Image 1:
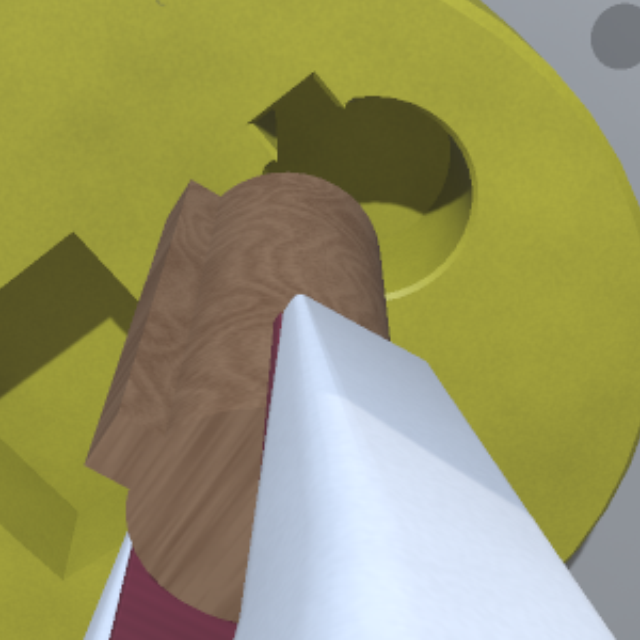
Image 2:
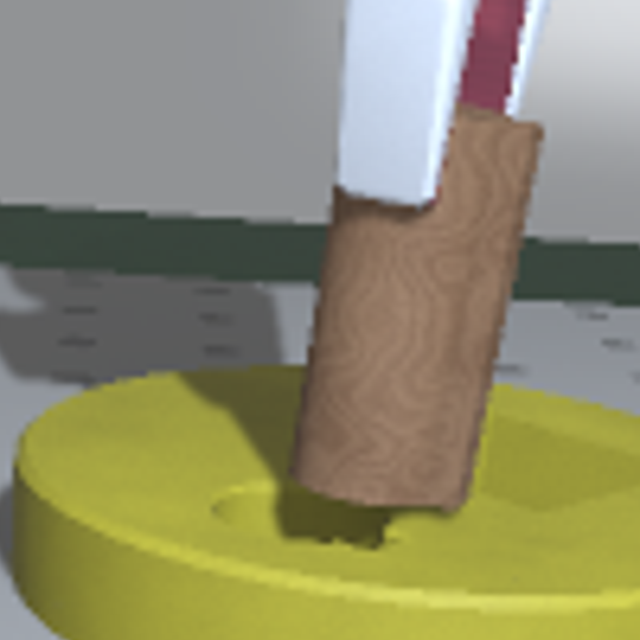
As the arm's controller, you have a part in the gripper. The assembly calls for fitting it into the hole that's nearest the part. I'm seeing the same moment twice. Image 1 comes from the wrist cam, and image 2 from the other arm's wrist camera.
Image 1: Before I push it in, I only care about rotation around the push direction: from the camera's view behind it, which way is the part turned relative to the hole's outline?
Counterclockwise
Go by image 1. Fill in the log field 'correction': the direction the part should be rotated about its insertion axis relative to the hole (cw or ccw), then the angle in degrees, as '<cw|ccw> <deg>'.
cw 20
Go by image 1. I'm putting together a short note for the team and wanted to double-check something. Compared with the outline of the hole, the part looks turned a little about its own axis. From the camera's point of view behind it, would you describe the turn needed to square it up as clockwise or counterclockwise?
Clockwise
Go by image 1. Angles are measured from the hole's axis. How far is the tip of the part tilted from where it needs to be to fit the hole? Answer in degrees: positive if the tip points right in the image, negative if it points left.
+3°
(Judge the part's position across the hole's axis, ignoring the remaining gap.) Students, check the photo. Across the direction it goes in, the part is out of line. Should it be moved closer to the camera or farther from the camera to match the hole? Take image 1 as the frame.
Closer
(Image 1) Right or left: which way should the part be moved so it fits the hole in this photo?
right
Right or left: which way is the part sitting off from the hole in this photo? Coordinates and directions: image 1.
left
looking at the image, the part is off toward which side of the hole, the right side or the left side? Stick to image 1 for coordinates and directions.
the left side
